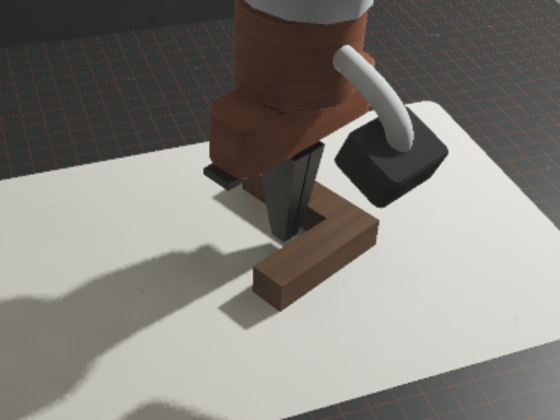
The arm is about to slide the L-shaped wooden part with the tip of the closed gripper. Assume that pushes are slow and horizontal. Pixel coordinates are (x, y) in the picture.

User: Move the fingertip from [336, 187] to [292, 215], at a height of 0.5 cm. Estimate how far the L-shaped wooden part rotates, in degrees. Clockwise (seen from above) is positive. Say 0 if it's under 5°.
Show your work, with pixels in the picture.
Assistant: In the picture, it goes mostly left.
The center of mass is at [306, 226]. Projected to the push's height, it's at [305, 233].
The push's line passes above the center of mass.
Pushing left, above the center of mass, turns it counterclockwise.
Answer: -13
